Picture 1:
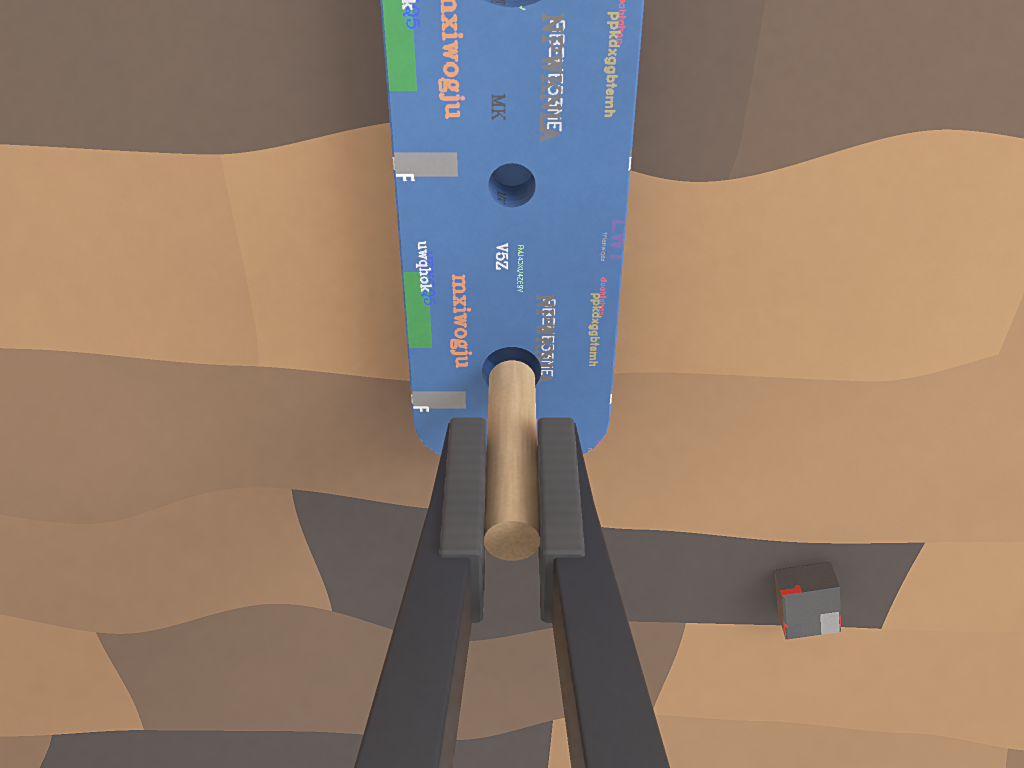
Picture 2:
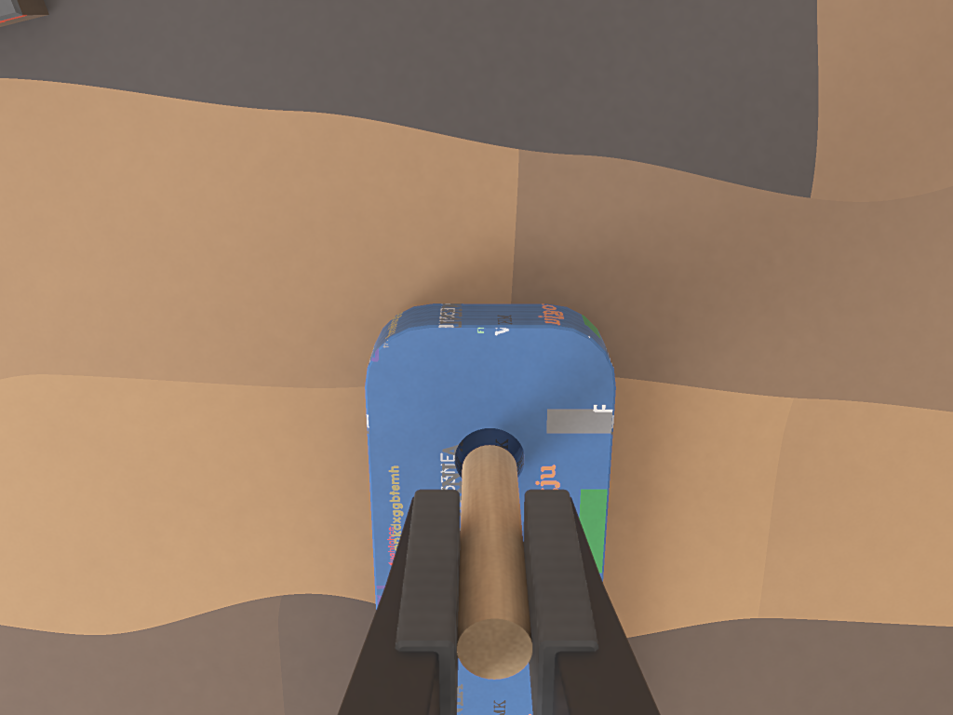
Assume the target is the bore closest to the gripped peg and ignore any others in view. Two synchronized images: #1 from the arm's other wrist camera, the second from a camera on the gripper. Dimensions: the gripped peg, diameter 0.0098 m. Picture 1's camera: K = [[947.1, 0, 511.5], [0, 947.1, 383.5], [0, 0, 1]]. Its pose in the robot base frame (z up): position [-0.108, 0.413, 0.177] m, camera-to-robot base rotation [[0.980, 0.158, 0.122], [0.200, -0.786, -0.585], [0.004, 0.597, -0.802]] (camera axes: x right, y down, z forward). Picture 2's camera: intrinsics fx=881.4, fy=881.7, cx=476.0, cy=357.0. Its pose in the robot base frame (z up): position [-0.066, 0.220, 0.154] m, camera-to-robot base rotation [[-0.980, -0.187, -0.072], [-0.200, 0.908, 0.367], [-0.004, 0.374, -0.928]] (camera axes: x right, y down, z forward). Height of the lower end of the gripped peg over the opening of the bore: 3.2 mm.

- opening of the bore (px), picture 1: [511, 371]
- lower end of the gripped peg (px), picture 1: [512, 379]
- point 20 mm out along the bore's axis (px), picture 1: [512, 430]
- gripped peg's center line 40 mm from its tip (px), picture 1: [512, 511]
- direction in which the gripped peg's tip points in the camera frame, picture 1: [0.00, -0.60, 0.80]
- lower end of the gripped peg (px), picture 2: [489, 469]
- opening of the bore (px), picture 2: [489, 459]
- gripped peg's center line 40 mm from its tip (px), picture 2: [493, 613]
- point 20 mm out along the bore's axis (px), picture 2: [491, 519]
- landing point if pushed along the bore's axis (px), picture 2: [489, 460]
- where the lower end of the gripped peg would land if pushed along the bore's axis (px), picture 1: [511, 370]
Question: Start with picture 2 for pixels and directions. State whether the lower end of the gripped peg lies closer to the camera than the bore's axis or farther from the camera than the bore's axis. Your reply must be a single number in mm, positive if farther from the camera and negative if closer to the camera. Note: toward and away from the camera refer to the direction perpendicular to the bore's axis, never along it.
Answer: 0.2
